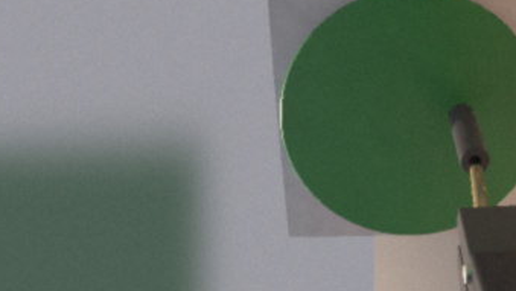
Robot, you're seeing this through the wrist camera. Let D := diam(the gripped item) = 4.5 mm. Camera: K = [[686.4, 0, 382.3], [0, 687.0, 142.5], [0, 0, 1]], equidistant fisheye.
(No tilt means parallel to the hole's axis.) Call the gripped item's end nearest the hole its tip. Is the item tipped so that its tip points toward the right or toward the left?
Its tip points toward the right.
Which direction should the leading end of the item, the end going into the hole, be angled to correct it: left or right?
left
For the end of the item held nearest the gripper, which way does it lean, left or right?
left
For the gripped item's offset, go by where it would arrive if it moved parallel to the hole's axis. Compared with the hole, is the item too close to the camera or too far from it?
Too far
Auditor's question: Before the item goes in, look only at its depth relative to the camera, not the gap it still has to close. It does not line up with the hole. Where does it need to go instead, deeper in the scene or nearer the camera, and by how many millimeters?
Nearer the camera, 2 mm
